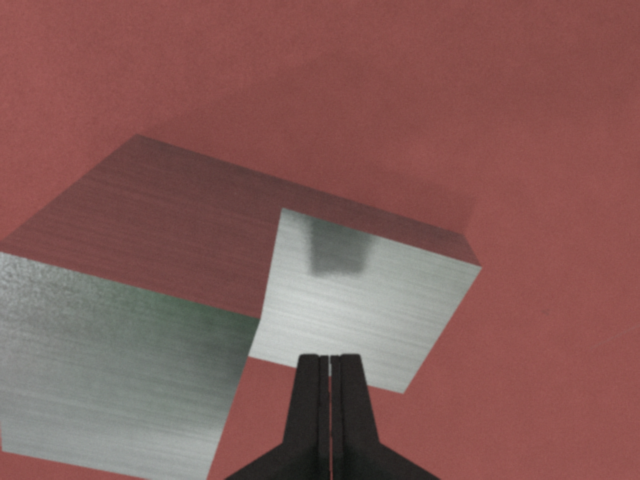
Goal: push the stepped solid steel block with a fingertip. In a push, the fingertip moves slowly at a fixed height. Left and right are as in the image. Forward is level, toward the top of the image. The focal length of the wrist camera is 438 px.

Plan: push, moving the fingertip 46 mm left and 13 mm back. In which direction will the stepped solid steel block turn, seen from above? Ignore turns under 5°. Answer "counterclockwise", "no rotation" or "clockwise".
clockwise

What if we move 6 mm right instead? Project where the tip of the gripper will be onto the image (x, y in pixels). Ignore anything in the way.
[355, 378]

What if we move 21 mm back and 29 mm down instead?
[328, 351]

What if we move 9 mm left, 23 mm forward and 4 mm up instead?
[287, 312]
